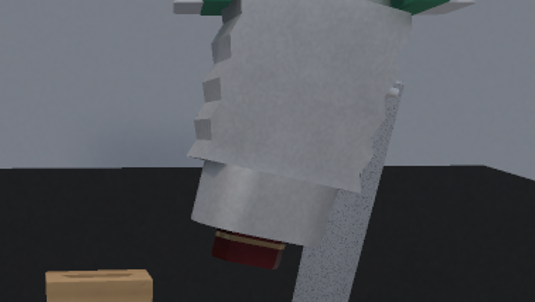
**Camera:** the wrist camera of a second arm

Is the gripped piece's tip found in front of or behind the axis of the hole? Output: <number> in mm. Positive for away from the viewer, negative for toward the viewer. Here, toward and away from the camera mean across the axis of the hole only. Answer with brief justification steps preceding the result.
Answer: Tip at (247, 263), hole at (98, 274)
Gap along the axis ≈ 1.6 mm
Pushed straight in, it lands at (246, 271)
Its miss has a component of 7.8 px away from the viewer
Scale that way ≈ 1.23 px/mm
Offset = 7.8 / 1.23 = 6.3 mm
=> 6.3

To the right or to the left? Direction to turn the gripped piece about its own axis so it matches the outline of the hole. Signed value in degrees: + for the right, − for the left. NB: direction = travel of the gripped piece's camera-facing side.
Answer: 1

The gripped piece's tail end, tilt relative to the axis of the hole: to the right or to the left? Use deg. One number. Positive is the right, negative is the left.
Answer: 10

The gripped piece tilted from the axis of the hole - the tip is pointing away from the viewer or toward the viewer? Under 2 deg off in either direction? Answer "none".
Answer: toward
